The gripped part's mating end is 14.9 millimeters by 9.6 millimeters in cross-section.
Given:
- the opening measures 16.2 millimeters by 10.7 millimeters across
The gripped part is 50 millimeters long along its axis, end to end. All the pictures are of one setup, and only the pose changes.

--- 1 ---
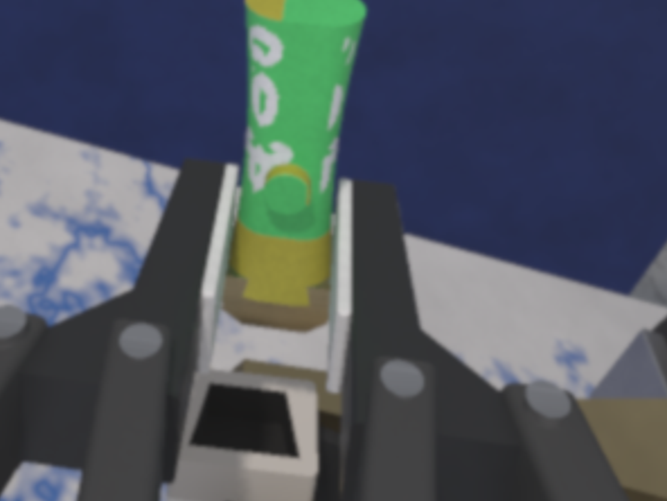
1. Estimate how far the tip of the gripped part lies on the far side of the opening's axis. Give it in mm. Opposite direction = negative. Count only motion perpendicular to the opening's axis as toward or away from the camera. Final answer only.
+2.2

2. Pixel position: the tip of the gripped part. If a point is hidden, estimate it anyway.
(274, 313)

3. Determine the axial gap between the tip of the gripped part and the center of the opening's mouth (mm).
18.4

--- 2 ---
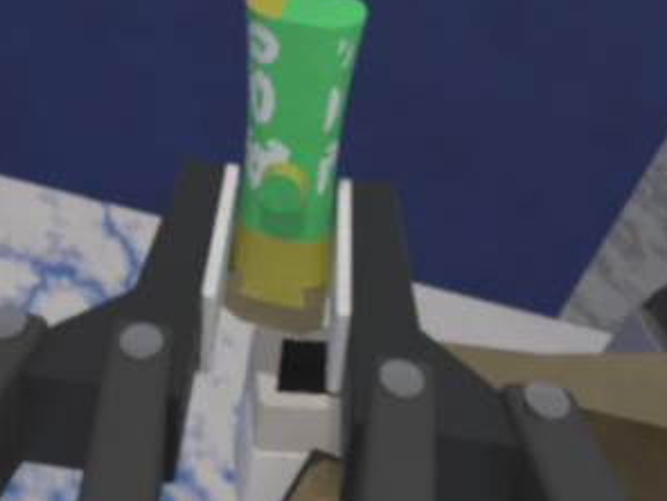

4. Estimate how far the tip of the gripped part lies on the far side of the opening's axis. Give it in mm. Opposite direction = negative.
-5.7

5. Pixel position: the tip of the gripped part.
(275, 313)

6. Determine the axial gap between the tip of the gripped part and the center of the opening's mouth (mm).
11.7

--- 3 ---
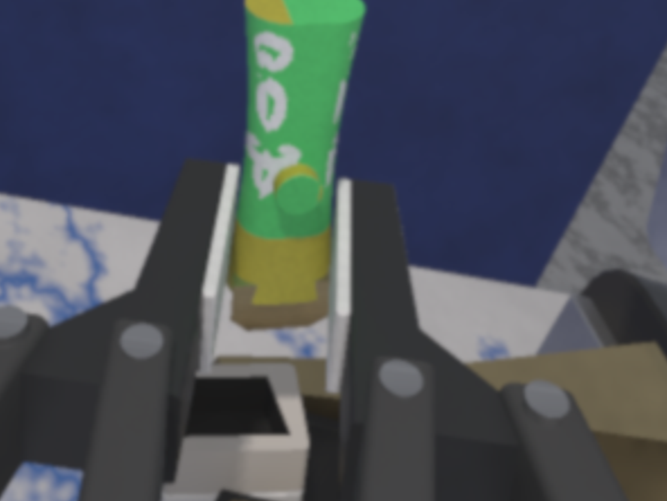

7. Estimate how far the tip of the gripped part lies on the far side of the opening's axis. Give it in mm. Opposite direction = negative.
-1.7

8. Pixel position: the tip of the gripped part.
(274, 313)

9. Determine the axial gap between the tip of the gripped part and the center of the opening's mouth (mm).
19.0

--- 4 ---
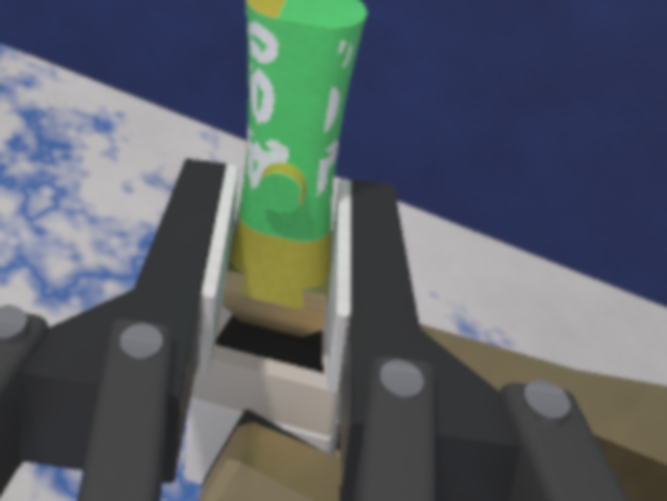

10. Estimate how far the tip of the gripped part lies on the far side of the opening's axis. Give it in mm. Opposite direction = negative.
+0.1

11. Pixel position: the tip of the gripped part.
(275, 313)

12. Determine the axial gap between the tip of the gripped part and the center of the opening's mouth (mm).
2.9

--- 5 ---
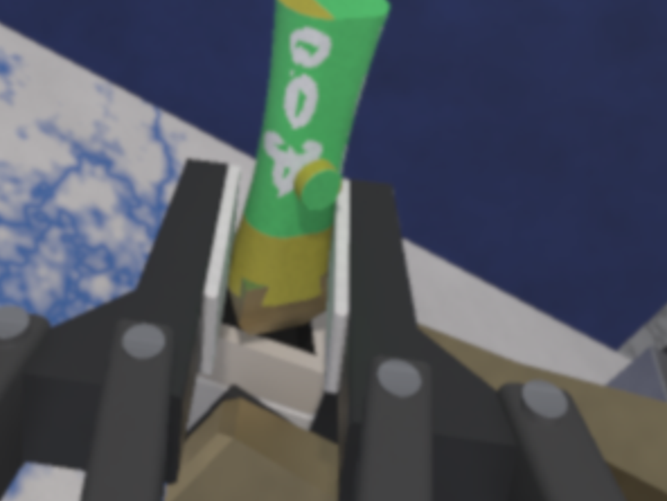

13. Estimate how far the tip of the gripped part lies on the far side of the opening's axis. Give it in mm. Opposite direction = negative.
-1.9

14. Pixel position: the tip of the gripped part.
(268, 314)

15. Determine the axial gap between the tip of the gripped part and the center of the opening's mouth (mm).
0.9

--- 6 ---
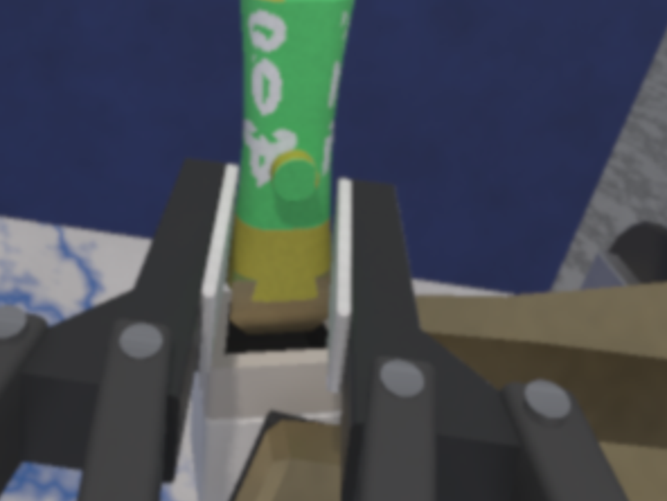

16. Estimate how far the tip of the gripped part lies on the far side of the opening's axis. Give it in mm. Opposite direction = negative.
+0.4

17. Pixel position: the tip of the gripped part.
(275, 318)

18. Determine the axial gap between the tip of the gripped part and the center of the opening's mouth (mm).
0.7

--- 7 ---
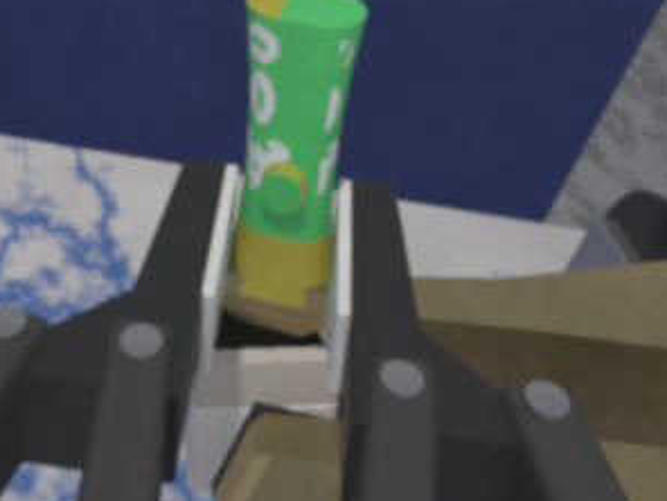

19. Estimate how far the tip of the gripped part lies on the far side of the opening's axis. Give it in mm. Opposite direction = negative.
-1.2

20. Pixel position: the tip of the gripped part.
(275, 313)

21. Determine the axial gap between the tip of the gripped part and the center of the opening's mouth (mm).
2.3

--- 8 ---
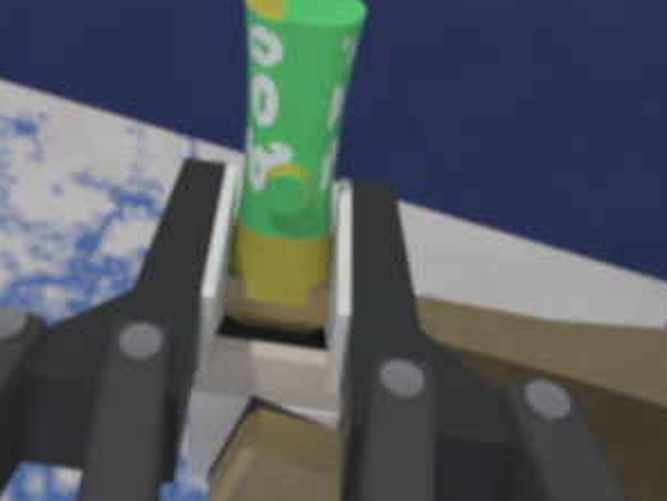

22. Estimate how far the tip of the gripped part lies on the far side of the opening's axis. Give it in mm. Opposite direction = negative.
0.0

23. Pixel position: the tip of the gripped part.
(274, 313)

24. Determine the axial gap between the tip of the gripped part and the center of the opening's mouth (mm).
0.2
